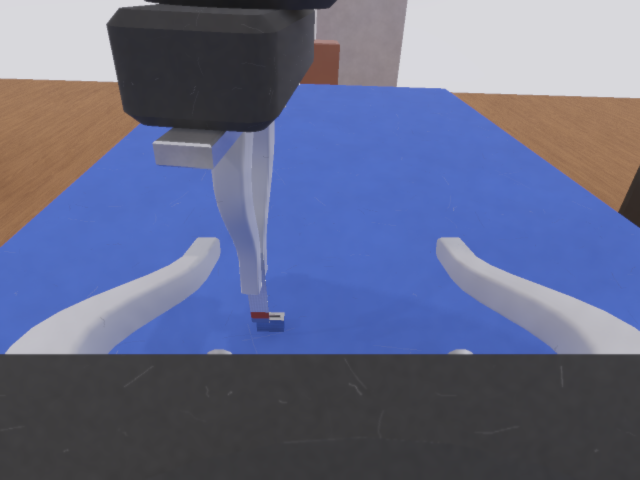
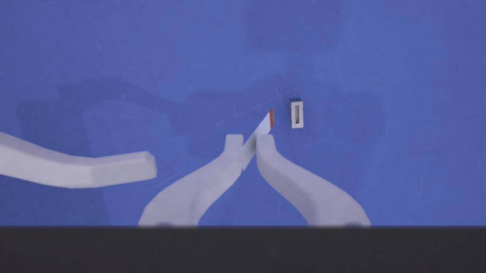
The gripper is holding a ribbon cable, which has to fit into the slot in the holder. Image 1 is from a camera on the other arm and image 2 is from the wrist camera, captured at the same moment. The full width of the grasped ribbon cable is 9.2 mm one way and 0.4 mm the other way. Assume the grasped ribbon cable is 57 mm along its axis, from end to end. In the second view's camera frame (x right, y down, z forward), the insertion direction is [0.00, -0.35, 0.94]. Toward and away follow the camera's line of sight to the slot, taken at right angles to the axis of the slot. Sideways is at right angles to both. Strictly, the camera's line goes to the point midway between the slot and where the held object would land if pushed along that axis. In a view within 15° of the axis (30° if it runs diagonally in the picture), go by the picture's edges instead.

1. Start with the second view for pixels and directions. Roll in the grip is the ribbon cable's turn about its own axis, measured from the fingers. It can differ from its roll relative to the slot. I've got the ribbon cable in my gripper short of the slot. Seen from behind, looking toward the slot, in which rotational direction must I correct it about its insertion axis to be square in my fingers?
Clockwise

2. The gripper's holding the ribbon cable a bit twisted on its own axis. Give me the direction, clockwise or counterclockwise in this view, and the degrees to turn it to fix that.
Clockwise, 5°

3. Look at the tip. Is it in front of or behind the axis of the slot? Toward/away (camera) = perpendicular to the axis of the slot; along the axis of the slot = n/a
in front

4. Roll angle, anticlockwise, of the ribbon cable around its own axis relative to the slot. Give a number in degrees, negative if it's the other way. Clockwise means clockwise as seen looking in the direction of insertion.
0

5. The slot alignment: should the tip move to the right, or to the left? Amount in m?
0.012 m right

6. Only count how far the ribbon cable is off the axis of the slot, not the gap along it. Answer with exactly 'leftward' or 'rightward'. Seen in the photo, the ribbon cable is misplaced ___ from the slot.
leftward
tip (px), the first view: [260, 322]
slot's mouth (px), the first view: [270, 316]
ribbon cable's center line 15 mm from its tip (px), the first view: [258, 306]
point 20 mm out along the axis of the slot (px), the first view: [269, 287]
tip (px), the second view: [273, 114]
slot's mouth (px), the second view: [297, 115]
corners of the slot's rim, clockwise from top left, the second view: [295, 106], [298, 105], [299, 123], [295, 124]
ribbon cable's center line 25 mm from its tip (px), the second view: [262, 131]
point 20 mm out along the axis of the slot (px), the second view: [303, 126]
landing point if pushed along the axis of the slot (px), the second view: [272, 110]
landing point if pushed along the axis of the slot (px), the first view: [261, 333]

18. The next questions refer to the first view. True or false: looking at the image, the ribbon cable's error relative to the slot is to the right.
False

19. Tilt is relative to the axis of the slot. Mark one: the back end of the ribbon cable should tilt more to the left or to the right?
right
